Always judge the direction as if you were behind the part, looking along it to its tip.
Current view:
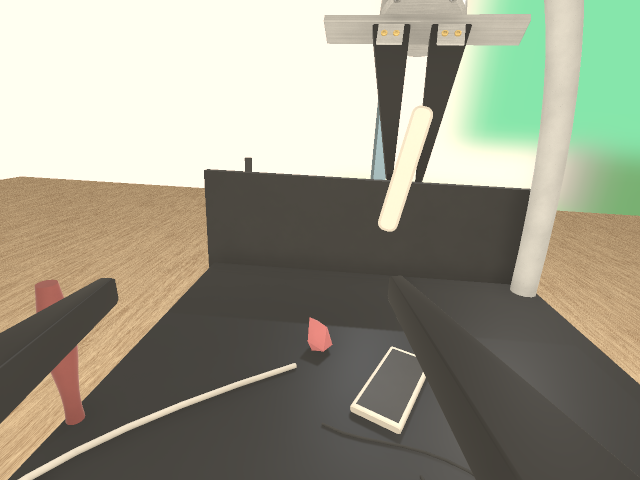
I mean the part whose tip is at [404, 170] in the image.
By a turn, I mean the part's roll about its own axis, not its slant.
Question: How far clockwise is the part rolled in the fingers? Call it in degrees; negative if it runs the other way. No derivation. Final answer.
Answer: -11
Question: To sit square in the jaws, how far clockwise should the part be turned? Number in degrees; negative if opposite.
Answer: 11
